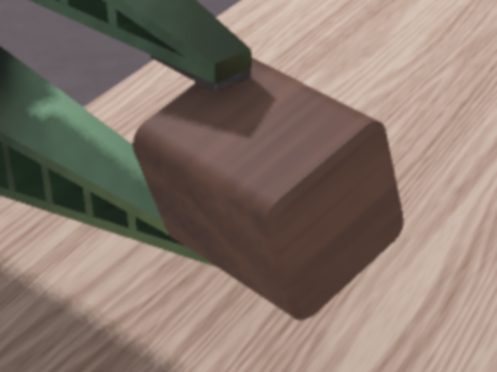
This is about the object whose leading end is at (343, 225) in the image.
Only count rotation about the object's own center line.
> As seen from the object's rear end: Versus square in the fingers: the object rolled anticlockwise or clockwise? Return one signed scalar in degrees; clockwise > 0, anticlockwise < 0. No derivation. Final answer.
16.2
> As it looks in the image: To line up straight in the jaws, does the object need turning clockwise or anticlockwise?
Clockwise
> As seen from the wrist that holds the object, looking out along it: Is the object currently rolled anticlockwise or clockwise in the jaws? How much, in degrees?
Clockwise, 16.2°
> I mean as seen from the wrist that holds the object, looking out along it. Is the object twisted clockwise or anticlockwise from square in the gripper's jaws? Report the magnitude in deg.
Clockwise, 16.2°
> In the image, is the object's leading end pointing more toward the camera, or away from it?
Toward
